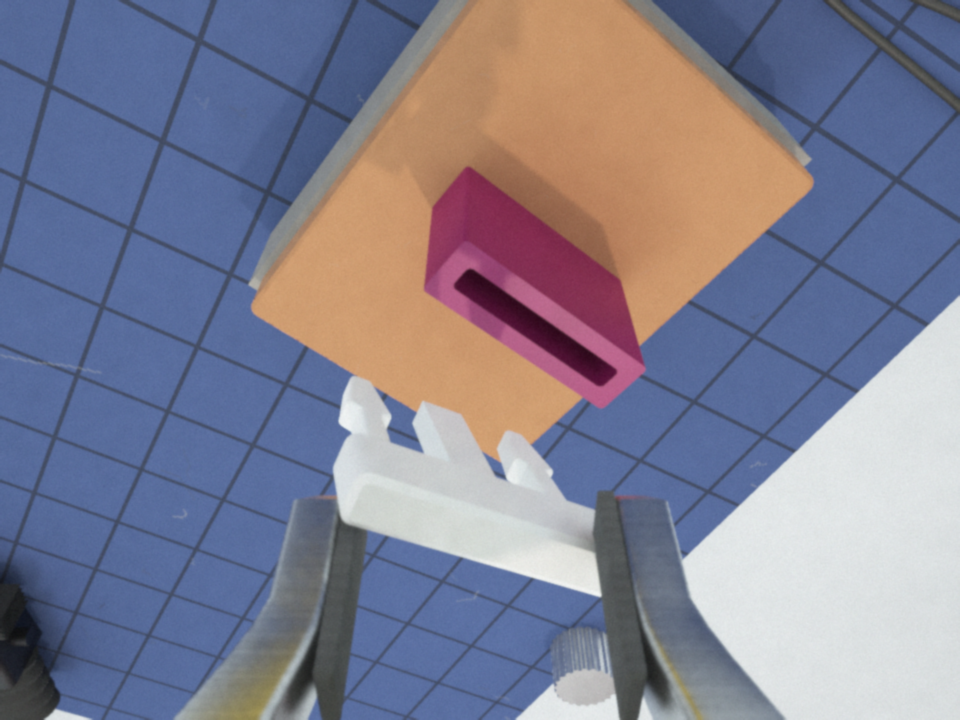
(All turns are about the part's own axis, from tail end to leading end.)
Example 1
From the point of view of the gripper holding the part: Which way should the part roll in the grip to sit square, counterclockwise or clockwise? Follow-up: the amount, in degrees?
Counterclockwise, 26°

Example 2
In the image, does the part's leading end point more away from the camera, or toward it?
Away

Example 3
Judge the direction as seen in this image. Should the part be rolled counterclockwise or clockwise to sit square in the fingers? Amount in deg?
Counterclockwise, 26°

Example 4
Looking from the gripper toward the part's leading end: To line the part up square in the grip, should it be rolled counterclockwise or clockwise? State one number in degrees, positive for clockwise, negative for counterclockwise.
-26
